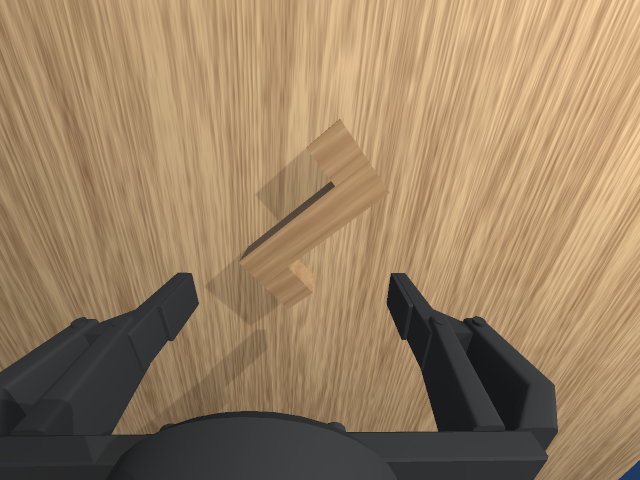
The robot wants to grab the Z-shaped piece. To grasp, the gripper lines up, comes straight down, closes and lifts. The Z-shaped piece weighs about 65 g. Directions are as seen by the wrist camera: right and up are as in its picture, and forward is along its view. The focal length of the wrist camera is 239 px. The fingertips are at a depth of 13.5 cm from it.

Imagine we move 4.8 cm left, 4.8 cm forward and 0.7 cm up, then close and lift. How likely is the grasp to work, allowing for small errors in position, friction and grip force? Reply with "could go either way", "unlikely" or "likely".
could go either way

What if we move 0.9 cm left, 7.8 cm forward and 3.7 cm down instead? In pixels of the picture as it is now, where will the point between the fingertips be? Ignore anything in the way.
(292, 312)

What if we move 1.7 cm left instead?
(262, 288)

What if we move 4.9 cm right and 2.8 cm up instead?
(379, 238)

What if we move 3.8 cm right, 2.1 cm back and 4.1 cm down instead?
(367, 382)
